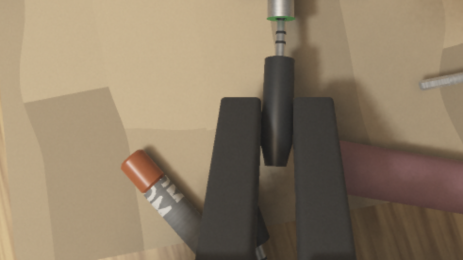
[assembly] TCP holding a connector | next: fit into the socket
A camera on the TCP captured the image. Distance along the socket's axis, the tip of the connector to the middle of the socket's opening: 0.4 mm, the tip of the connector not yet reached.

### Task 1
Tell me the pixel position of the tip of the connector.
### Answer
x=281, y=20
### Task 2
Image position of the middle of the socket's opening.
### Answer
x=280, y=18
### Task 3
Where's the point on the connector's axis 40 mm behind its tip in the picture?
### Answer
x=276, y=140
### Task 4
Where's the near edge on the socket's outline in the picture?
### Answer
x=280, y=17
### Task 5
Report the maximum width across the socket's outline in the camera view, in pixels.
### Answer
12 px
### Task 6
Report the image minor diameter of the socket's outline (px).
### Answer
2 px
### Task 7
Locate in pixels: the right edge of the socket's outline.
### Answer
x=286, y=18
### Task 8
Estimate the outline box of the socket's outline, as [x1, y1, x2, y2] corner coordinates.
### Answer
[275, 17, 286, 19]
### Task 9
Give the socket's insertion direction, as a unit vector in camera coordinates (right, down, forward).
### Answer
[0.00, -0.99, 0.14]
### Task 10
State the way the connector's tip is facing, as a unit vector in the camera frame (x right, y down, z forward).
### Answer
[0.04, -0.95, 0.32]
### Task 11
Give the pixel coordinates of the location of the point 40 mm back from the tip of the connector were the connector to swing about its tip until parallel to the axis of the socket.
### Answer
x=281, y=139
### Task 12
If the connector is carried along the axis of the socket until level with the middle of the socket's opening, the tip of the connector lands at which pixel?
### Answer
x=281, y=19
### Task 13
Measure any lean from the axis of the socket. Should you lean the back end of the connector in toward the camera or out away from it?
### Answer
away
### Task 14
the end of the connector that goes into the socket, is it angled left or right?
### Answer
right
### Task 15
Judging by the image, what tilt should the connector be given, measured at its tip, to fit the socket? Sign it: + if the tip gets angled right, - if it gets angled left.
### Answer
-2.3°
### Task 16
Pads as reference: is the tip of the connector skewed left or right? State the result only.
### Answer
Right
